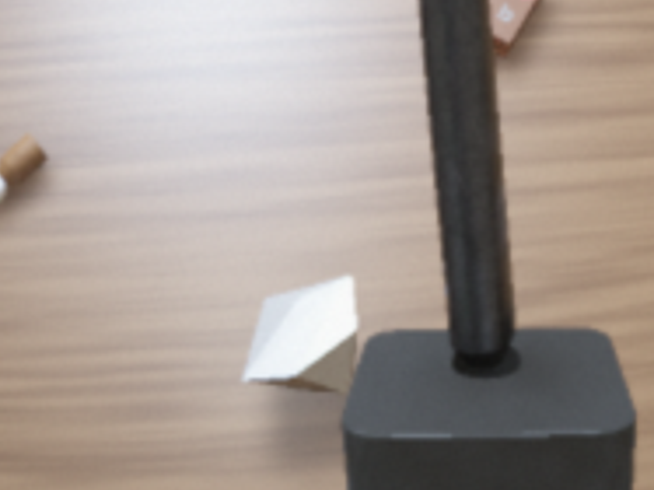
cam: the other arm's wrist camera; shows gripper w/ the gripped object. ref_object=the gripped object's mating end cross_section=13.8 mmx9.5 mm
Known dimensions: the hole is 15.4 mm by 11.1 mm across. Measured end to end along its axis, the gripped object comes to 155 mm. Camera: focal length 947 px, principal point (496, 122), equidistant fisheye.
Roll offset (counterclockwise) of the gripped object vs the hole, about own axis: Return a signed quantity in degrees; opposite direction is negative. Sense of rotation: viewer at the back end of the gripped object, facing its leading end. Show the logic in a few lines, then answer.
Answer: Across its leading end, its midline runs from (468, 359) to (503, 359)
Matched to the hole, that would run from (468, 360) to (503, 357)
So it's rolled about 14° clockwise
=> -14

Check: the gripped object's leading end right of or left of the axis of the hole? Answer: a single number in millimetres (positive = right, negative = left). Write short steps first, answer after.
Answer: Leading end at (486, 359), hole at (486, 359)
Gap along the axis ≈ 1.3 mm
Pushed straight in, it lands at (486, 367)
Its miss has a component of 0.0 px right
Scale that way ≈ 6.22 px/mm
Offset = 0.0 / 6.22 = 0.0 mm
=> 0.0

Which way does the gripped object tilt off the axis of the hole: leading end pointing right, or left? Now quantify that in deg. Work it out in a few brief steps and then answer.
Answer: Leading end at (486, 359)
50 mm back along its center line: (457, 43)
If it were straight, that would be at (481, 42)
The difference has a component of 23.3 px left
At about 6.76 px/mm, that's 23.3 / 6.76 = 3.4 mm
Its back end leans asin(3.4 / 50) = 4° that way, so its leading end points right
=> 4° right

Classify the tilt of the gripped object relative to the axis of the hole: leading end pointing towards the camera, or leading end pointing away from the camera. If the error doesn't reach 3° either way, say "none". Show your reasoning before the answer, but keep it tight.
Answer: If it were straight, the gripped object would be seen about 67° from end-on
It's seen about 67° from end-on
Its back end leans 67 - 67 = 0°
=> none

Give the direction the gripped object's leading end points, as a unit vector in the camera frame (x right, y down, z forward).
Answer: [0.08, 0.99, 0.15]

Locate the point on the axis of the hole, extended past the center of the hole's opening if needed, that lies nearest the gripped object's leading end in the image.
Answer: (485, 352)
